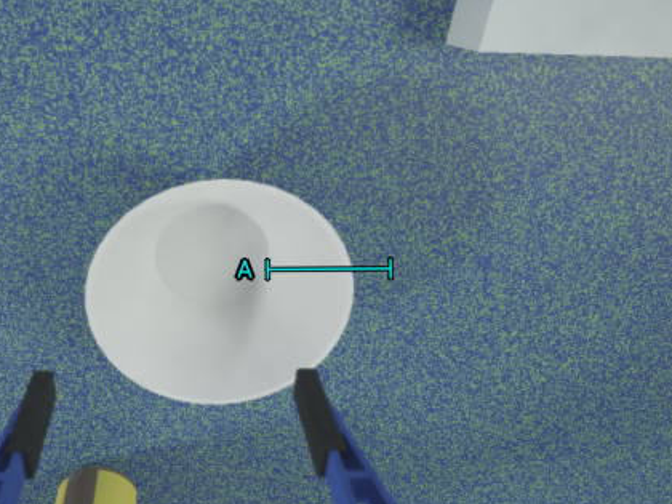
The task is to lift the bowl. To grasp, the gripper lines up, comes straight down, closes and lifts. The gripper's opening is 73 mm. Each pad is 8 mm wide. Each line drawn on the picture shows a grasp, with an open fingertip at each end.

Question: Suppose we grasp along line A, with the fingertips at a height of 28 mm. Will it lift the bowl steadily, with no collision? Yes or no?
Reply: No
